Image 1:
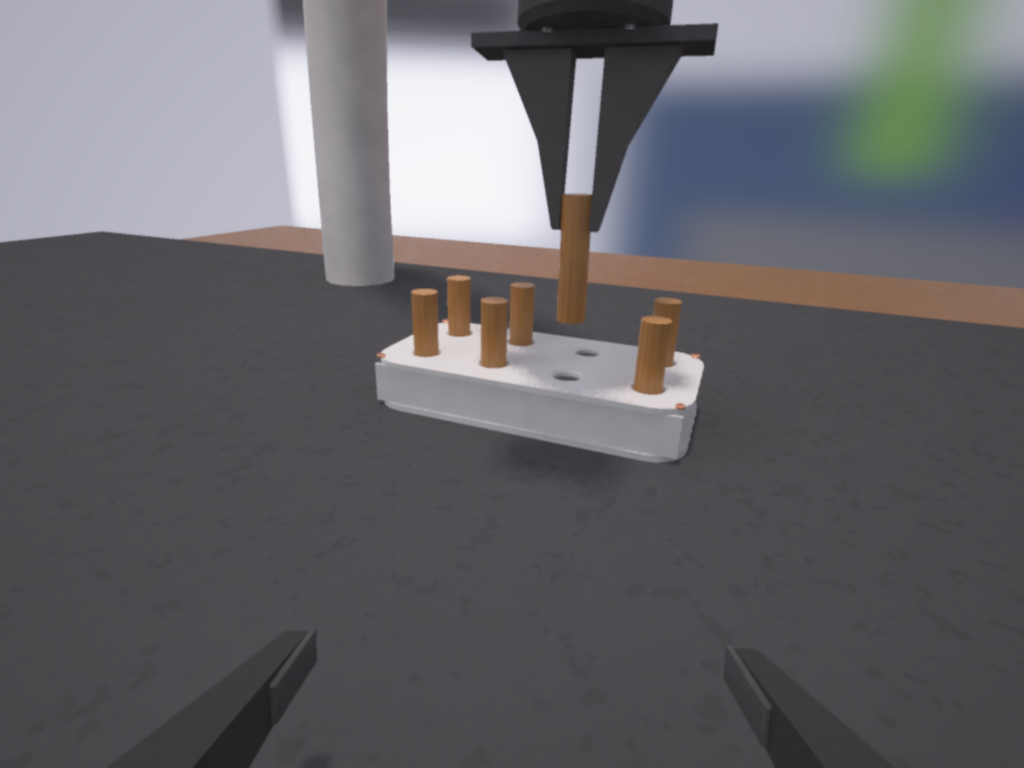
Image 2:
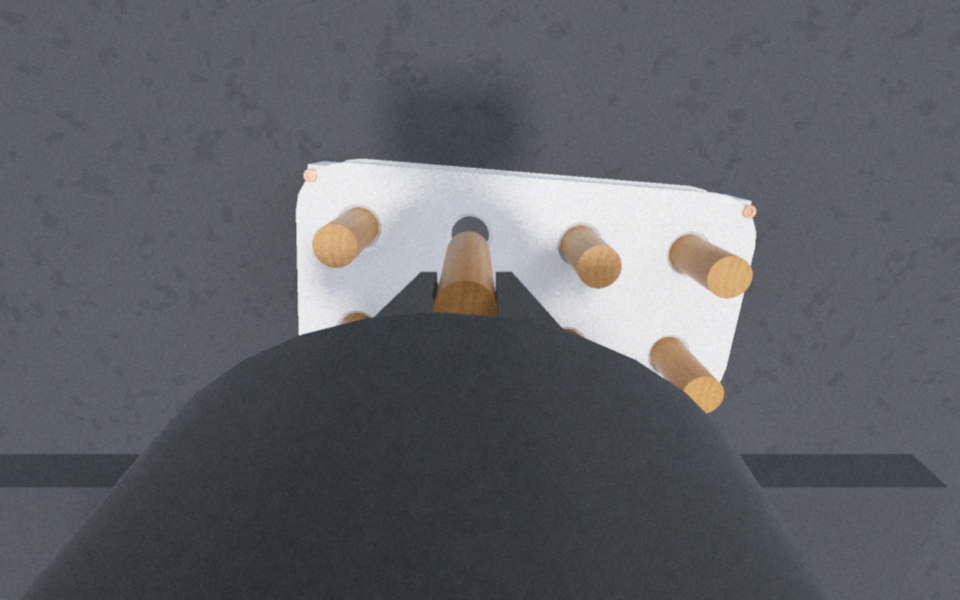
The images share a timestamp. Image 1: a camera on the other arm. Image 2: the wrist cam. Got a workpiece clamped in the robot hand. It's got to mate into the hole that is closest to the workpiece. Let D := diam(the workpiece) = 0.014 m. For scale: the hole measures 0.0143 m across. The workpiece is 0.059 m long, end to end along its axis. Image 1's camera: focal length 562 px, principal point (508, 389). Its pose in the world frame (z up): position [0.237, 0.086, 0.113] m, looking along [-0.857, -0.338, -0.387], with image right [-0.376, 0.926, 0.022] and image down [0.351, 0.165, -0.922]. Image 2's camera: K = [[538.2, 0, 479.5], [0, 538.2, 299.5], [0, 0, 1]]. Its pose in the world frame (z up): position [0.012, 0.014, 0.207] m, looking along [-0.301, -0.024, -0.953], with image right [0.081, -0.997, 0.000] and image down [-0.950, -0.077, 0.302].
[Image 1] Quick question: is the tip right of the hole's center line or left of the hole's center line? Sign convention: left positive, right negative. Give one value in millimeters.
0.0
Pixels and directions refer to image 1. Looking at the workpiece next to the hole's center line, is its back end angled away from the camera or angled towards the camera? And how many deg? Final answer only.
0°
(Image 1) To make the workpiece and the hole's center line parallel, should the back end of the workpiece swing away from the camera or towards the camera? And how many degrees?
0°
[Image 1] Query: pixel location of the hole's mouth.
(567, 375)
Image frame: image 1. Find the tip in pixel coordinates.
(570, 320)
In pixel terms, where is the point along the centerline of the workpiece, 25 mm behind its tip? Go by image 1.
(573, 269)
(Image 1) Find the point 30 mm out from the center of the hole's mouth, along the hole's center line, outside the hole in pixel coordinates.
(570, 318)
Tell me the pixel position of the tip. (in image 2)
(468, 253)
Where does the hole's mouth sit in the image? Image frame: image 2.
(469, 235)
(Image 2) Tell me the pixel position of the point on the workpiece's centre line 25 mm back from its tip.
(467, 272)
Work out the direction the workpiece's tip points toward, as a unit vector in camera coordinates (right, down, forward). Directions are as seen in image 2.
[-0.01, -0.30, 0.95]
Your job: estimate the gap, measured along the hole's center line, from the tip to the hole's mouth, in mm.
29.2
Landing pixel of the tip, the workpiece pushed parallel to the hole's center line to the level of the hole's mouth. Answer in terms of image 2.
(469, 235)
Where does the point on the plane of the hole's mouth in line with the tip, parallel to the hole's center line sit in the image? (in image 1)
(567, 375)
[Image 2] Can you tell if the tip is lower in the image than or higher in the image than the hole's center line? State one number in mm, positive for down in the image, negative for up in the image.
0.0
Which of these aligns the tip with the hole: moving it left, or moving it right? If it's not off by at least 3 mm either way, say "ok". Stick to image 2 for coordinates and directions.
ok
